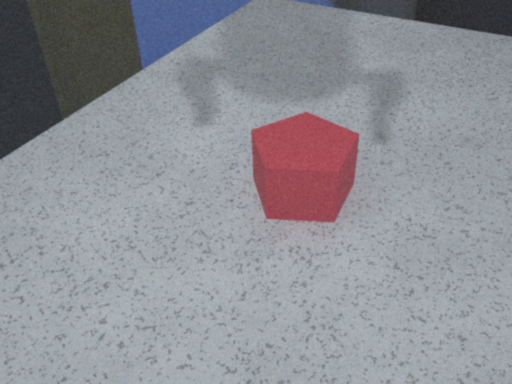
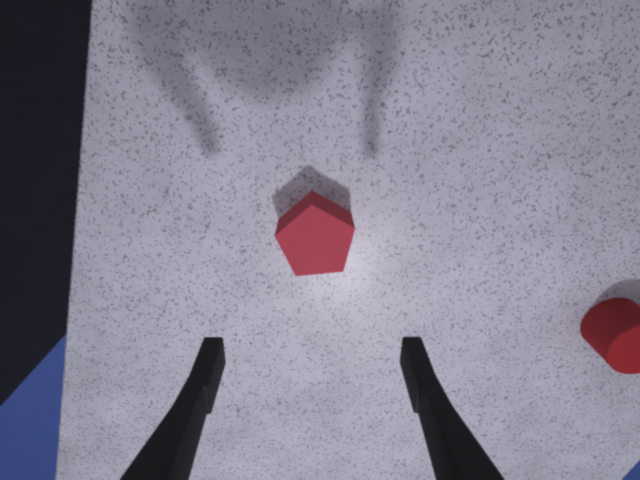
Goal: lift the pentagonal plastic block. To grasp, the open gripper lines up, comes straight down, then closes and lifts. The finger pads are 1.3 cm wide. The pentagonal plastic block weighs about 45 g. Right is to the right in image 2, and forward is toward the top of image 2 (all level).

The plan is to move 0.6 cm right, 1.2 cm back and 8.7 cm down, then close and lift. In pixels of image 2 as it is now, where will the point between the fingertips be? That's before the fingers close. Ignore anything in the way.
(322, 277)

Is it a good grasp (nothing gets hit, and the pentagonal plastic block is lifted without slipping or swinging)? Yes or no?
No
